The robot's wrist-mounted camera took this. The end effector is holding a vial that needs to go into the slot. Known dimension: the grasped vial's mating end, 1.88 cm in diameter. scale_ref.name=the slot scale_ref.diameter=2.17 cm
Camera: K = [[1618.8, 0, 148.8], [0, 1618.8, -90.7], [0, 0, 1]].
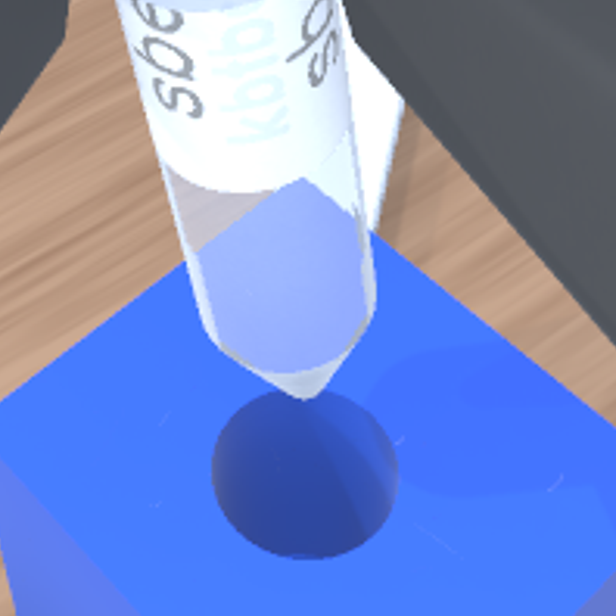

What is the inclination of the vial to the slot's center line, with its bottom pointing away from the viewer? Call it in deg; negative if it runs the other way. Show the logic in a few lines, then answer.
If it were straight, the vial would be seen about 32° from end-on
It's seen about 32° from end-on
Its upper end leans 32 - 32 = 0°
Answer: 0

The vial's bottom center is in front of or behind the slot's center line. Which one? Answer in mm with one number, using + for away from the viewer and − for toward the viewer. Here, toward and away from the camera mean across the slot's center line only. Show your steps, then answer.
Bottom at (304, 380), slot at (304, 469)
Gap along the axis ≈ 12.3 mm
Pushed straight in, it lands at (303, 437)
Its miss has a component of 32.0 px away from the viewer
Scale that way ≈ 7.85 px/mm
Offset = 32.0 / 7.85 = 4.1 mm
Answer: +4.1

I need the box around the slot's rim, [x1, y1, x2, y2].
[211, 387, 398, 560]

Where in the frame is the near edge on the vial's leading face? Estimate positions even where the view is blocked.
(303, 399)

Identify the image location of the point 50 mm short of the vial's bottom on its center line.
(245, 88)

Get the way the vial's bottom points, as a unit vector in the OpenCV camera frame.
[0.17, 0.73, 0.66]

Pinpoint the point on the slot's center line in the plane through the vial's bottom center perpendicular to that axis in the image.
(305, 412)

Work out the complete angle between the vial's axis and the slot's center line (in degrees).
7 degrees
